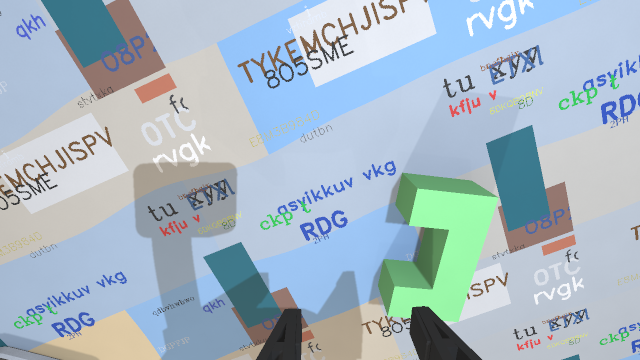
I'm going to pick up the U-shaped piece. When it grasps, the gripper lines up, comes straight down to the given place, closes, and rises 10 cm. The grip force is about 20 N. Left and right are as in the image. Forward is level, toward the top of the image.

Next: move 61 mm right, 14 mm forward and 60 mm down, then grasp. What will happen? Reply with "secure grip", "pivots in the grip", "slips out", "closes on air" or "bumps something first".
bumps something first

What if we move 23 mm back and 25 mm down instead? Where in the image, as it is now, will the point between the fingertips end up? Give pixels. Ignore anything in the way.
(347, 321)

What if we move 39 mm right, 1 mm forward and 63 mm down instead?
(409, 235)
